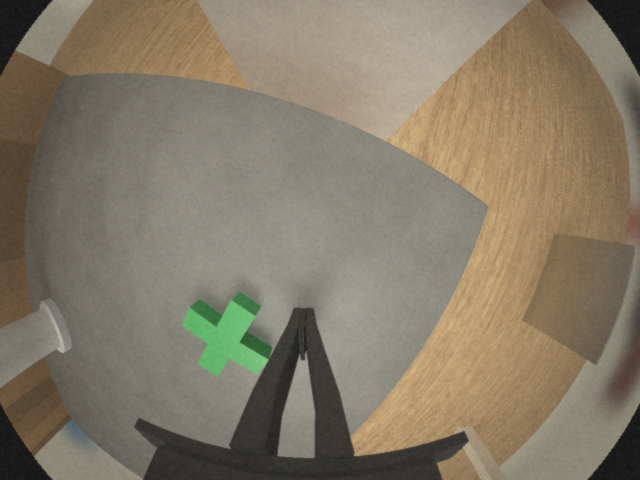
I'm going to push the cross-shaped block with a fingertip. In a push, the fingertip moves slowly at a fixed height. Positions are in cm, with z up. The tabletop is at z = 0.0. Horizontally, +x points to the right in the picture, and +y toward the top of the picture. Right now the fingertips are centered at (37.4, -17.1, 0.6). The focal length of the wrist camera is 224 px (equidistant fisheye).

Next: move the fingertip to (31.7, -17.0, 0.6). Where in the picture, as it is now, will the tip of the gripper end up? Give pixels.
(227, 316)

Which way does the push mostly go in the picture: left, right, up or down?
left

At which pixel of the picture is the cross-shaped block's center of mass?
(226, 337)

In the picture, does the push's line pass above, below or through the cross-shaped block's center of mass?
Above it

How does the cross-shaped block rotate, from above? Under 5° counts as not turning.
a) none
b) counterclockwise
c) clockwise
b
